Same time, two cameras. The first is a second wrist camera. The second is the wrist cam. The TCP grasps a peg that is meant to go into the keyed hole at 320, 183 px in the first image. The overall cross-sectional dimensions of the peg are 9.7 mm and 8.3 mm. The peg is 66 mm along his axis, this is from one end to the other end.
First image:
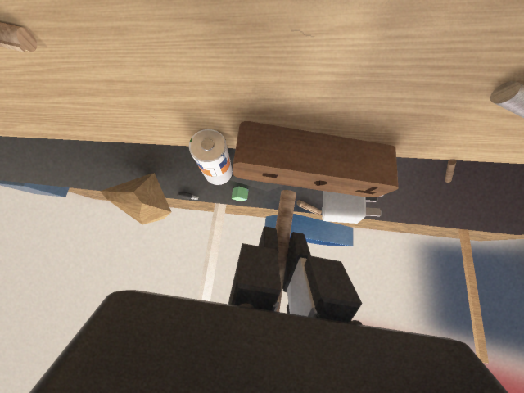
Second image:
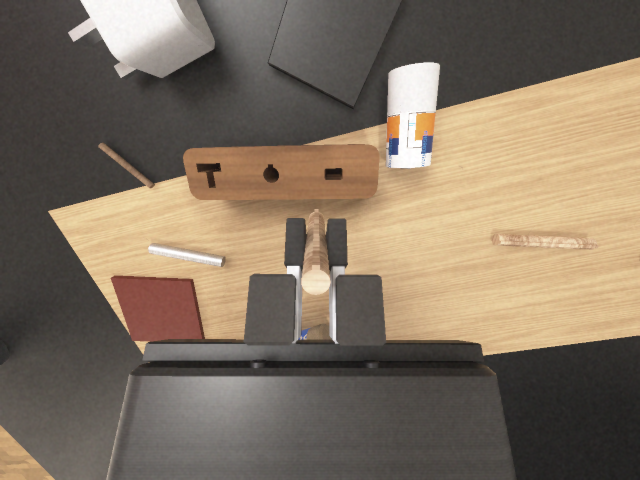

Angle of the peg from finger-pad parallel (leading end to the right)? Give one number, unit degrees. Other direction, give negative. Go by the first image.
0.0
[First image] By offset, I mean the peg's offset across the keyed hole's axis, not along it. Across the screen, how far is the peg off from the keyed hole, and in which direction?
19.0 mm to the left
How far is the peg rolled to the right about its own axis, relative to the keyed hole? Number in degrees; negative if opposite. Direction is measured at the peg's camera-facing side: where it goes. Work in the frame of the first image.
2.0
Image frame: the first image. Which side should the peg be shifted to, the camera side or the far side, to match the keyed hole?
The far side, 28.3 mm.
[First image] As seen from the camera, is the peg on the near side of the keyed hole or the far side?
near
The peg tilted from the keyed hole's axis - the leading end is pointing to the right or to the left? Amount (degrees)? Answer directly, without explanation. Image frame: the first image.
right, 3.6°
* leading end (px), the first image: [288, 192]
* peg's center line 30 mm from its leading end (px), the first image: [280, 246]
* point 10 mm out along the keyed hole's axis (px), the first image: [319, 196]
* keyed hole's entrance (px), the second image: [271, 175]
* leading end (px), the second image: [316, 219]
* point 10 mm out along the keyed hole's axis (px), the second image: [266, 177]
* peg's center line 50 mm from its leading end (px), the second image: [316, 259]
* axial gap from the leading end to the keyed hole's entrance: 16.7 mm
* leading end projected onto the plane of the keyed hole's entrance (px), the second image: [318, 210]
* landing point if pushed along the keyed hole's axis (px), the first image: [290, 165]
